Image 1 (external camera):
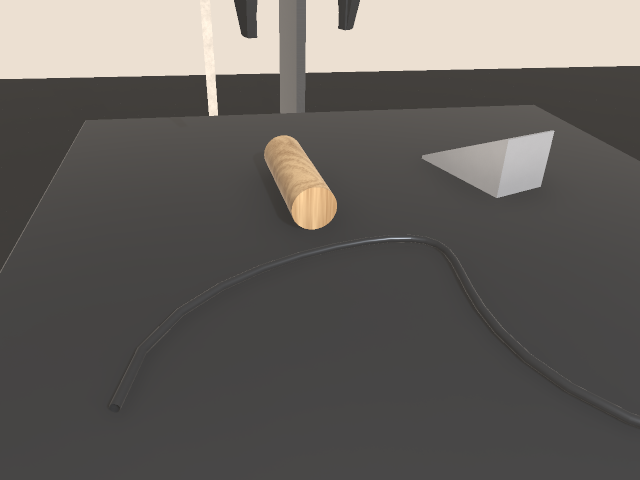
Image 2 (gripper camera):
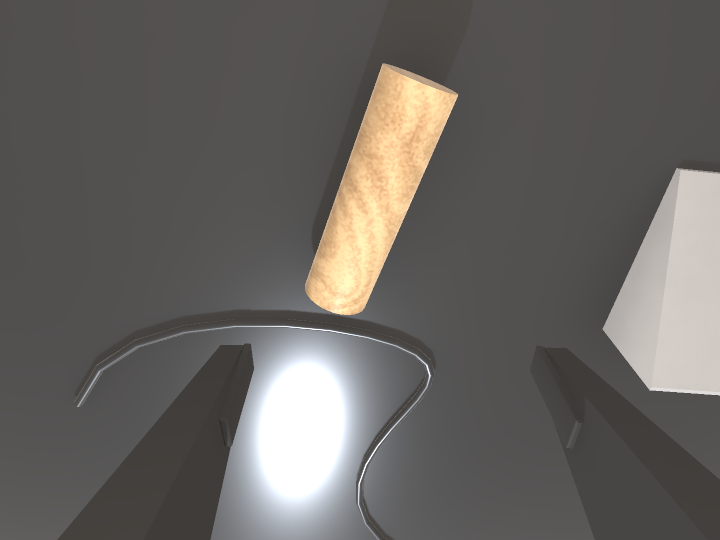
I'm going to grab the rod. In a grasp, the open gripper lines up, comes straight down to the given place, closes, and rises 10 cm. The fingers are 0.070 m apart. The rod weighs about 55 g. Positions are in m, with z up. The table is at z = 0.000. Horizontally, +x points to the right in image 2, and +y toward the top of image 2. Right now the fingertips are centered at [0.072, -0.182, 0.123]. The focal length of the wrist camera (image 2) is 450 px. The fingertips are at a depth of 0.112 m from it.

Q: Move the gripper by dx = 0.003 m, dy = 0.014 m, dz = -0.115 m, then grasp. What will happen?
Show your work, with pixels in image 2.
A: Open fingertips: [306, 164] and [459, 166]
Their height above the table: 0.008 m
Way in: clear.
The fingers overlap it by 0.024 m from their tips.
Width at the pads: 0.036 m
Once gripped, the pads press on it about 20° from head-on.
Weight: about 55 g
Center of mass: [372, 200], 0.014 m horizontally from the middle of where it's gripped
The pads can hold that.
Answer: It's held firmly, and lifts cleanly.

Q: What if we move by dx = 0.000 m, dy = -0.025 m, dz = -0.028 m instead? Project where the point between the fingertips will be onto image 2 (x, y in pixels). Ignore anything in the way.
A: [384, 358]

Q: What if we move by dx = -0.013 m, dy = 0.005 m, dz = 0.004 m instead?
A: [342, 352]

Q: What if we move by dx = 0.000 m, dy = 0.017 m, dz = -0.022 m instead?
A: [389, 255]

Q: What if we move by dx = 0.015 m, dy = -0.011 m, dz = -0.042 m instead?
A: [427, 301]

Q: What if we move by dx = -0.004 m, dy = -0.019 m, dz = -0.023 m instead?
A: [372, 353]

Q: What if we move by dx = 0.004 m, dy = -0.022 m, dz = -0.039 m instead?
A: [395, 331]
